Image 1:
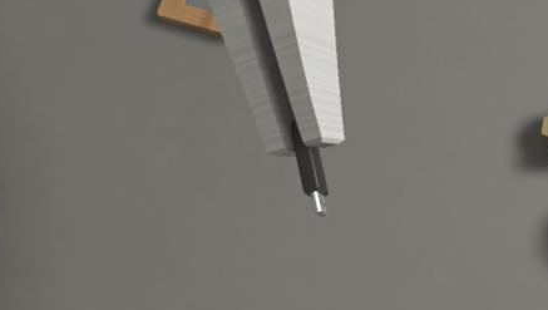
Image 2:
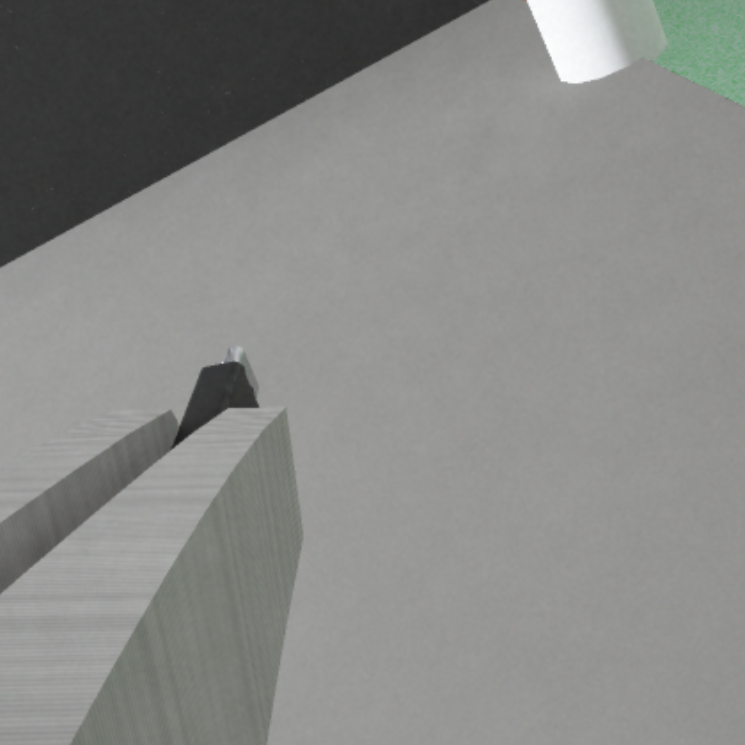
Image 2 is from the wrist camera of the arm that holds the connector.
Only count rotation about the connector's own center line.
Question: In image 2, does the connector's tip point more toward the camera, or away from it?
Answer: Away

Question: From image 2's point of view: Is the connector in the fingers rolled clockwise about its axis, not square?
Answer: No

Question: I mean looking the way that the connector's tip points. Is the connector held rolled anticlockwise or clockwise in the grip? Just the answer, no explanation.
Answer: Anticlockwise
